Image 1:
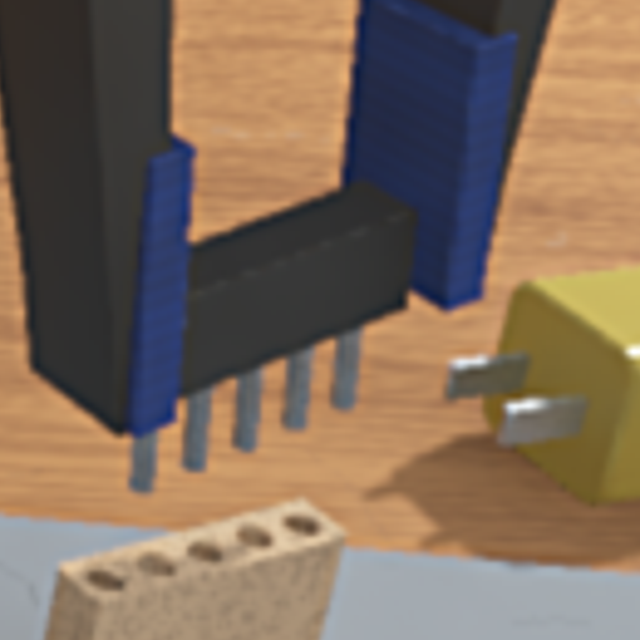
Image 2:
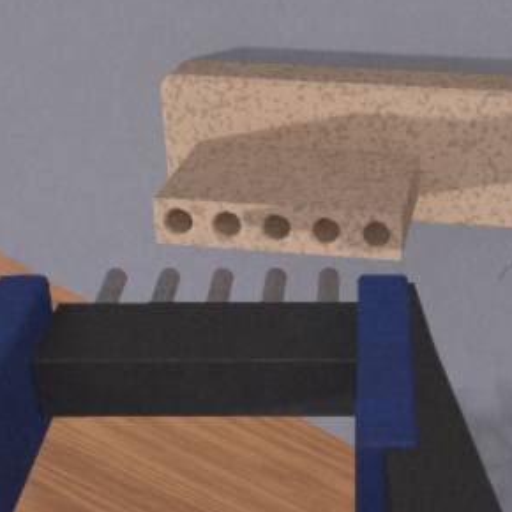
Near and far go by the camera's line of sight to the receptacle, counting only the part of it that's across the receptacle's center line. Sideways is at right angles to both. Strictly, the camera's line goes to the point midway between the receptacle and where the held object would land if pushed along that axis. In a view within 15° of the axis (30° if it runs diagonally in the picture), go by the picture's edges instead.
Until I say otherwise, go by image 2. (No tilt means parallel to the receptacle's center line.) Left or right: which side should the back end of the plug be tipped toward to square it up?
Left

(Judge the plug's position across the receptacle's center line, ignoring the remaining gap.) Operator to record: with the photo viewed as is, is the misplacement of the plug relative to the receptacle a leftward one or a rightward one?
Leftward

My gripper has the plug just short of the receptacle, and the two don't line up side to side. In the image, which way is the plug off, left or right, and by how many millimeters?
Left, 3.7 mm

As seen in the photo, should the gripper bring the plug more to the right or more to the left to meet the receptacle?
It should bring it more to the right.

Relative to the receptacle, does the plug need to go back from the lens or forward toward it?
Forward toward the lens, 4.7 mm.
